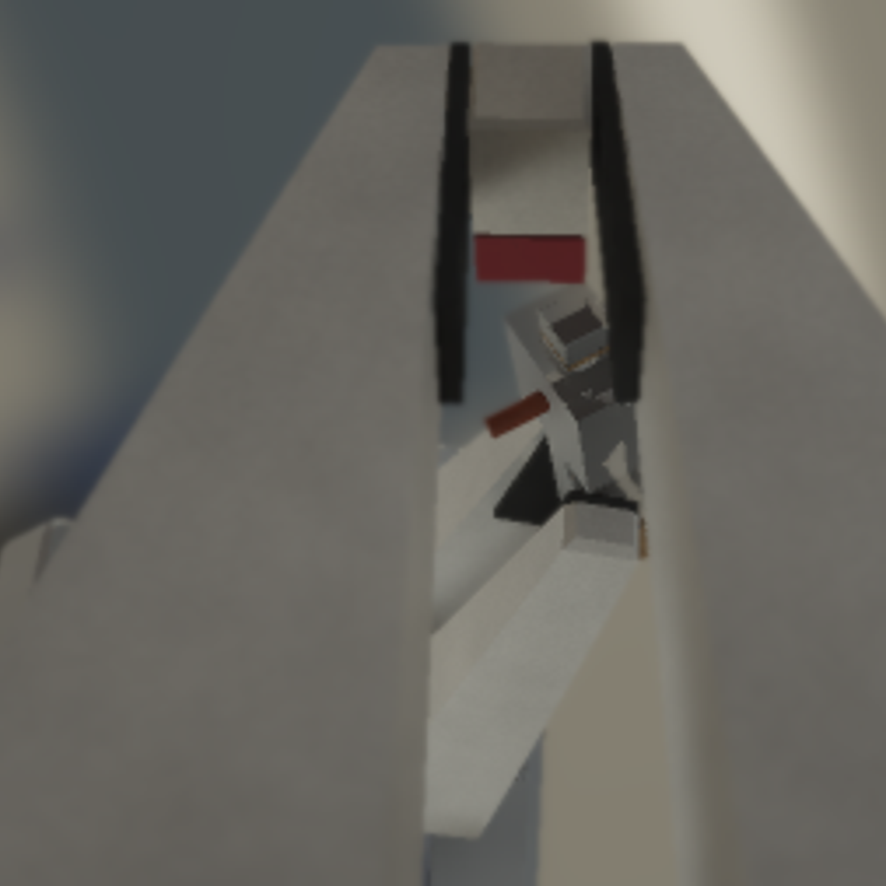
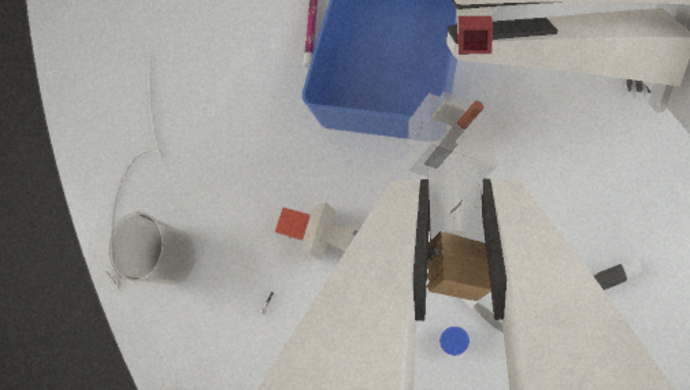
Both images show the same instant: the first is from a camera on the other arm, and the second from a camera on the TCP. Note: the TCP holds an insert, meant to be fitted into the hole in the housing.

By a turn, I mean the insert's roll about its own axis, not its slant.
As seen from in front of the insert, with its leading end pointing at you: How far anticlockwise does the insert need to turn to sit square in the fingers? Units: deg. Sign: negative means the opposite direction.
-31
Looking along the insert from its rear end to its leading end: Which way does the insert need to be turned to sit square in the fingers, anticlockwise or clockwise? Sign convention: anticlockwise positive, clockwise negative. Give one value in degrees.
31
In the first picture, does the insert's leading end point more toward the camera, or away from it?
toward
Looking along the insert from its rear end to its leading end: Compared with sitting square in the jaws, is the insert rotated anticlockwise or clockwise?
clockwise
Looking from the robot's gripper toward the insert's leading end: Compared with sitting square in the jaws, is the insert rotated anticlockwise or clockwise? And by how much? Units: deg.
31 degrees clockwise
